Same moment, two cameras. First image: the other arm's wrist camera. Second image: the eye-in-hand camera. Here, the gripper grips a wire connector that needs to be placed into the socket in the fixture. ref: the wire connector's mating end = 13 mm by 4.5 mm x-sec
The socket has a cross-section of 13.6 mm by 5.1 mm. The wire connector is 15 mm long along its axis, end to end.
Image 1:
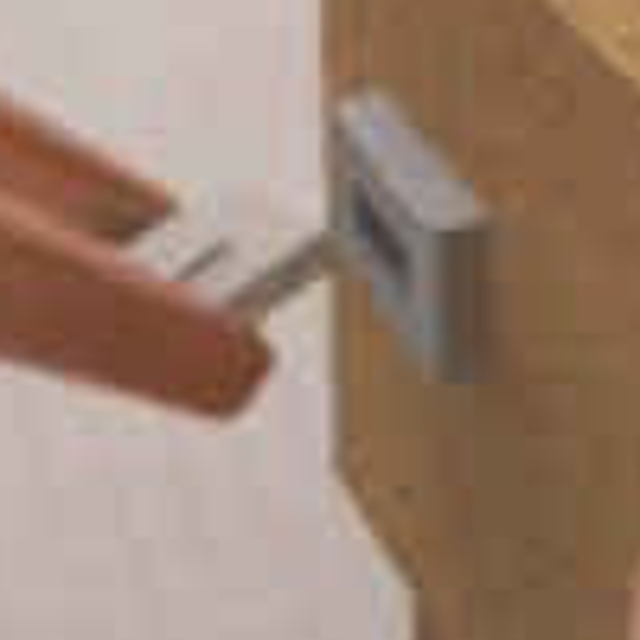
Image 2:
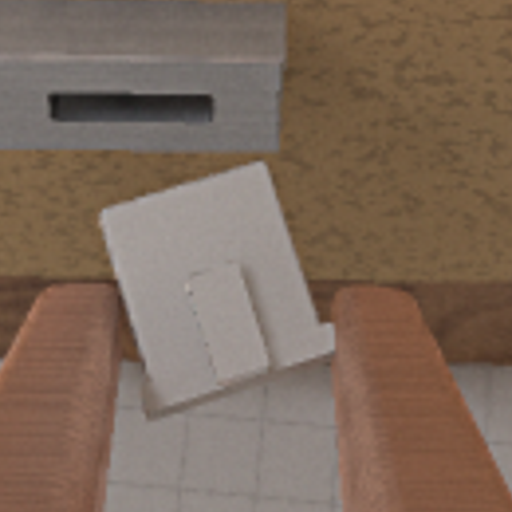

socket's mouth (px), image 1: [380, 240]
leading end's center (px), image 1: [284, 221]
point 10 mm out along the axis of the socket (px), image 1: [277, 263]
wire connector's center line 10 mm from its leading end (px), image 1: [196, 280]
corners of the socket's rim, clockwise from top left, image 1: [352, 181], [408, 254], [409, 302], [354, 227]
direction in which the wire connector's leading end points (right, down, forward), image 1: [0.77, -0.45, 0.45]
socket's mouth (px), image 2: [131, 108]
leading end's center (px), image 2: [182, 191]
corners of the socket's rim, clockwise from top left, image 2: [46, 92], [213, 94], [213, 123], [50, 121]
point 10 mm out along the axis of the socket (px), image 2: [125, 221]
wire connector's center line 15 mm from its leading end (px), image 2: [243, 386]
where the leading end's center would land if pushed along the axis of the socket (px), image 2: [186, 65]
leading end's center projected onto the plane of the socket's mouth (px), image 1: [398, 196]
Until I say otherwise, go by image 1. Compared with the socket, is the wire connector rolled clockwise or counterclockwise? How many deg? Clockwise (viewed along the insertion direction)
0°
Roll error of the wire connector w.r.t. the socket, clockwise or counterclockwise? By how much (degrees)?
0°
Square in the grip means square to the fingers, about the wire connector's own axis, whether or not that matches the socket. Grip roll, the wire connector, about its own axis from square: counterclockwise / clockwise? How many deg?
clockwise, 2°
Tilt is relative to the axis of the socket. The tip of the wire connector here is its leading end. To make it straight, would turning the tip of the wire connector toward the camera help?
Yes
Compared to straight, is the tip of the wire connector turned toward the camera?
No
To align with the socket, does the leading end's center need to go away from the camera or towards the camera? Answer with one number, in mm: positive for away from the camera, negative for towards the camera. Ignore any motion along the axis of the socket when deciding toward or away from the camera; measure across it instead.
+8
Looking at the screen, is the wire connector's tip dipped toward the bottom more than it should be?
No
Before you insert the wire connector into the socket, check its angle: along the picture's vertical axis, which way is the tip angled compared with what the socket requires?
Up
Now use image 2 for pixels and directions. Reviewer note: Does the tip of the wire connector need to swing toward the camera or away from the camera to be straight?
The tip needs to swing 11° away from the camera.
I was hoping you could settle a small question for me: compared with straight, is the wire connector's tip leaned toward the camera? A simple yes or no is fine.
Yes
